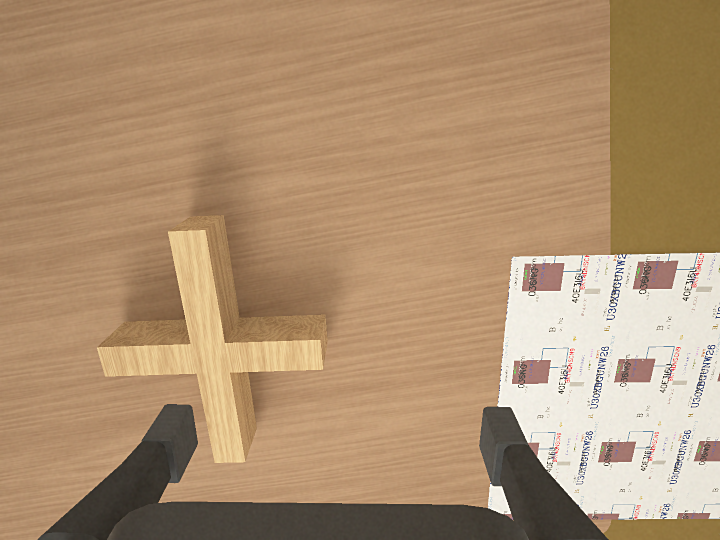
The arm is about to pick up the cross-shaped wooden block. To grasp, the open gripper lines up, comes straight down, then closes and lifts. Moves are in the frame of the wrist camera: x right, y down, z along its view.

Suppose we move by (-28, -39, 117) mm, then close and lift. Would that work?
No.
